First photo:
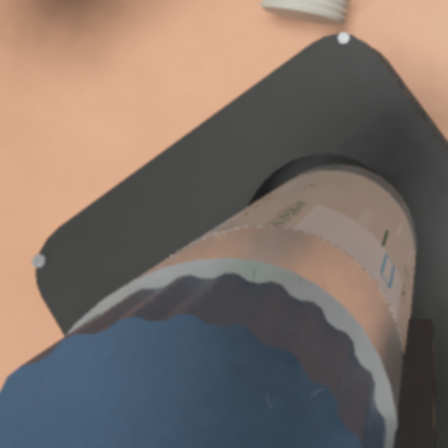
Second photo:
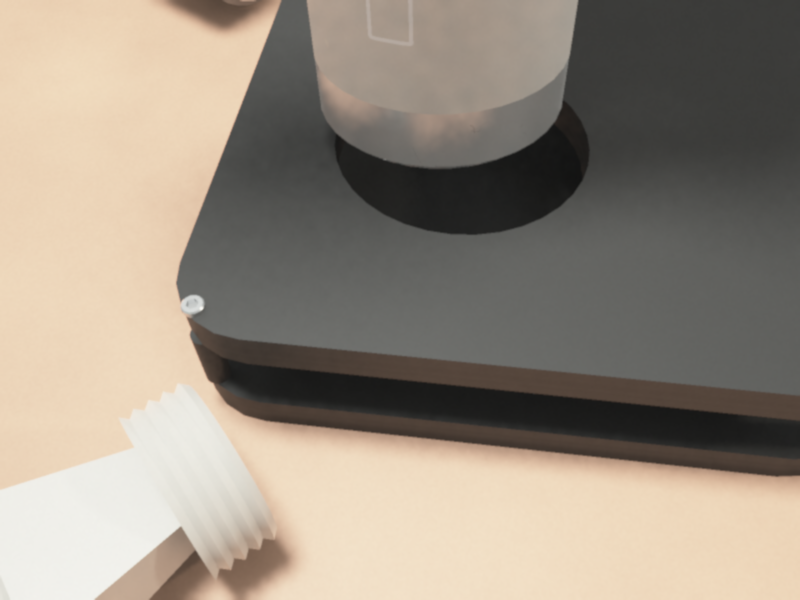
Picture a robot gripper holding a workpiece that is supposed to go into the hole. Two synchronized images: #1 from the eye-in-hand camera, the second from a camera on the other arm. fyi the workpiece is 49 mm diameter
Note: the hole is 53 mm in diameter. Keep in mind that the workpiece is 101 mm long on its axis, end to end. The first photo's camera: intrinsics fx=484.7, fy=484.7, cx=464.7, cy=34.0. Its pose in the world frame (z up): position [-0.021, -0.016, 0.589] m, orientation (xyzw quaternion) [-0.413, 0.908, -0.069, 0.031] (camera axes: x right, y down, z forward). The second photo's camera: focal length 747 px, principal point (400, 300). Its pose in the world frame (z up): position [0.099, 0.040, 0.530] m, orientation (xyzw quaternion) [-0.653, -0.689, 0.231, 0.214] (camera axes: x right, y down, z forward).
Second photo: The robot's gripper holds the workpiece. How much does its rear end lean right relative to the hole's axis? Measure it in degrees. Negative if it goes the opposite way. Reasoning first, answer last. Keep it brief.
Leading end at (440, 98)
20 mm back along its center line: (441, 5)
If it were straight, that would be at (444, 10)
The difference has a component of 3.4 px left
At about 5.42 px/mm, that's 3.4 / 5.42 = 0.6 mm
Its rear end leans asin(0.6 / 20) = 2° that way, so its leading end points right
Answer: -2

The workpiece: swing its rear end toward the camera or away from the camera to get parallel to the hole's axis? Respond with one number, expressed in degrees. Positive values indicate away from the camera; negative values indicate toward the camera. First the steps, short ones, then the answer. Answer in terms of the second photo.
Leading end at (440, 98)
20 mm back along its center line: (441, 5)
If it were straight, that would be at (444, 10)
The difference has a component of 4.5 px away from the camera
At about 3.08 px/mm, that's 4.5 / 3.08 = 1.5 mm
Its rear end leans asin(1.5 / 20) = 4° that way, so its leading end points toward the camera
Answer: -4

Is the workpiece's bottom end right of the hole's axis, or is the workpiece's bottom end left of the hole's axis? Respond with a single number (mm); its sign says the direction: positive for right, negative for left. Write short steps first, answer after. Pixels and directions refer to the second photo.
Leading end at (440, 98), hole at (461, 140)
Gap along the axis ≈ 6.8 mm
Pushed straight in, it lands at (439, 124)
Its miss has a component of 23.1 px left
Scale that way ≈ 4.75 px/mm
Offset = 23.1 / 4.75 = 4.9 mm
Answer: -4.9

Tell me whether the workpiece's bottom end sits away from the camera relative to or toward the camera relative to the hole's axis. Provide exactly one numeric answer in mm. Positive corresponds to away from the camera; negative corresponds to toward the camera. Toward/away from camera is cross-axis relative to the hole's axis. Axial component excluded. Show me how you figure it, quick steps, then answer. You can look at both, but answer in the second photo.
The second photo: leading end at (440, 98), hole at (461, 140)
The first photo: leading end at (336, 244), hole at (321, 237)
Let g be the gap along the axis, d the offset away from the second photo's camera, and s the offset to the right in the second photo
s ≈ -4.9 mm
In the second photo it looks 8.0 mm out along the axis: 0.75 g + 0.66 d + 0.01 s = 8.0
In the first photo it looks 4.6 mm across the axis (down is positive): 1.0 d - 0.03 s = 4.6
Solving: g = 6.8 mm, d = 4.5 mm
Answer: 4.5

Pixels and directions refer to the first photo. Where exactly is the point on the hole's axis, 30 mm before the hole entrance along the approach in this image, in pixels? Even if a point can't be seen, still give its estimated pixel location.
(288, 268)

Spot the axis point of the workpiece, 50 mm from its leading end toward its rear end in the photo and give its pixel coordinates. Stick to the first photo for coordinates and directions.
(290, 321)

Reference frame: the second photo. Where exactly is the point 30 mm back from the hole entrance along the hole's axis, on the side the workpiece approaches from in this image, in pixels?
(471, 9)

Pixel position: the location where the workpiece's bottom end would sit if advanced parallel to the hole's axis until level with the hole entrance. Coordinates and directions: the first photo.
(342, 238)

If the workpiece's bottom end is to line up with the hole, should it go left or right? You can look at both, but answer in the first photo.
Left

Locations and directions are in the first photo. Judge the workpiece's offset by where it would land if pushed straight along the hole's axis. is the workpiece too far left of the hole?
no
